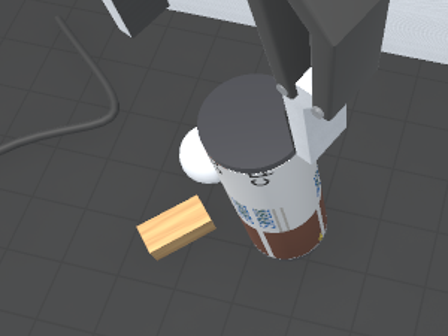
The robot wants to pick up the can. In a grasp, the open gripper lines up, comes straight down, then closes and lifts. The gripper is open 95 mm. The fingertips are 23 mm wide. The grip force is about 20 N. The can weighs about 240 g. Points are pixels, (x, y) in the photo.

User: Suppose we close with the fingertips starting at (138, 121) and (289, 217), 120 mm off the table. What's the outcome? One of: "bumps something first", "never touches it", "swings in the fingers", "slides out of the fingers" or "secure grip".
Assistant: slides out of the fingers
